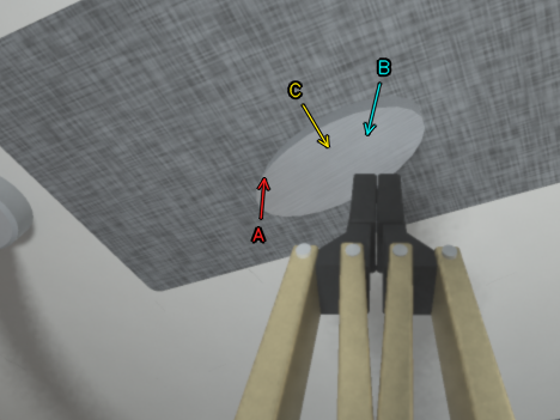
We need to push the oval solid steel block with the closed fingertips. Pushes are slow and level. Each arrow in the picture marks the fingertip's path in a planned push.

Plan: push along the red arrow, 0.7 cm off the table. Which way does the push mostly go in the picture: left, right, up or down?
up

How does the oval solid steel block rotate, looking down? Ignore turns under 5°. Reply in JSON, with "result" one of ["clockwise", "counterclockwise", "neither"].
{"result": "clockwise"}
